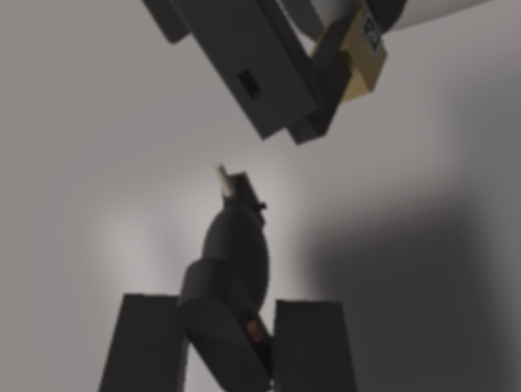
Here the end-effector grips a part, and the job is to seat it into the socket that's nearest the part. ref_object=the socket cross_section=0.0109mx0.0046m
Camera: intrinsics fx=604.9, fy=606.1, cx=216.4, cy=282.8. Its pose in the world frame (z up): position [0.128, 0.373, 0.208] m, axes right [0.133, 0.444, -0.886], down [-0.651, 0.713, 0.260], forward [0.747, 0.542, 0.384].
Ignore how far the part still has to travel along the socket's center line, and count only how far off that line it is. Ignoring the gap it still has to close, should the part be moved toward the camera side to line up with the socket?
Yes
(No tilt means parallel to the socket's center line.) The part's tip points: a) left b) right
b
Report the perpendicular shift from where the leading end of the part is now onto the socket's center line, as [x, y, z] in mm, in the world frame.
[0.2, -4.1, -2.7]
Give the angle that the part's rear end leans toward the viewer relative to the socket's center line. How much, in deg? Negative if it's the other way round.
-2
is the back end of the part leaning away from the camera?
yes
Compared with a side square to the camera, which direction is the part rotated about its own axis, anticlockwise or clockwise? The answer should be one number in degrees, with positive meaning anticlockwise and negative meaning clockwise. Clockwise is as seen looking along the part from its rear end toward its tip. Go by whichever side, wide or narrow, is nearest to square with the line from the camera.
+29
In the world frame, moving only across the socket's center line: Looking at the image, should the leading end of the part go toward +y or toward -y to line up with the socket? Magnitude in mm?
-y, 4 mm
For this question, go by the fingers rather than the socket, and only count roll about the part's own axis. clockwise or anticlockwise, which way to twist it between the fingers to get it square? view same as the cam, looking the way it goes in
clockwise
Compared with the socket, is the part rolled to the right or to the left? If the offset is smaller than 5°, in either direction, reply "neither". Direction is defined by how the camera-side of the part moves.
Right
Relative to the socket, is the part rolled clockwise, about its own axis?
Yes
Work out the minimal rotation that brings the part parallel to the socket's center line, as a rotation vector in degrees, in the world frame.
[0, -3, 0]
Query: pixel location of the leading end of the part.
(245,188)
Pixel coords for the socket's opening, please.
(250,85)
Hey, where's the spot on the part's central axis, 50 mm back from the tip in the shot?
(229,316)
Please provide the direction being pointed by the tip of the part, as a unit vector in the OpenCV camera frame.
[0.10, -0.65, 0.76]
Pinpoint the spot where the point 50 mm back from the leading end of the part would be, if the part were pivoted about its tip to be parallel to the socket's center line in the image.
(242,311)
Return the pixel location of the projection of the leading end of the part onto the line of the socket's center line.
(248,172)
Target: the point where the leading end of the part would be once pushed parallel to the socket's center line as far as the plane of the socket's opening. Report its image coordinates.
(248,98)
